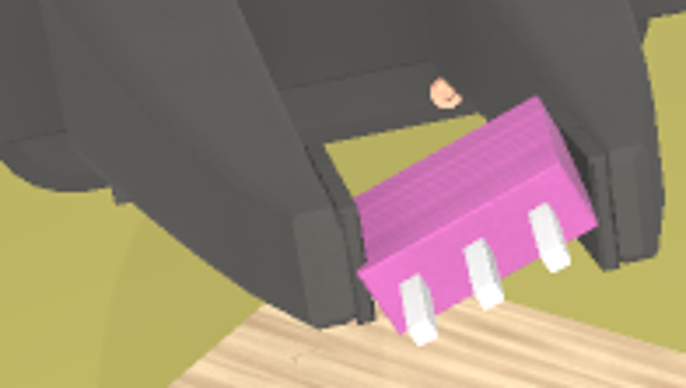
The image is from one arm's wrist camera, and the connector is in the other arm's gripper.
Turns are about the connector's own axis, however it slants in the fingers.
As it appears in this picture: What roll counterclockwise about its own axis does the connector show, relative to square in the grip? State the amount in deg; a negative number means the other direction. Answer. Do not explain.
23
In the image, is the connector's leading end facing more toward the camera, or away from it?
Toward
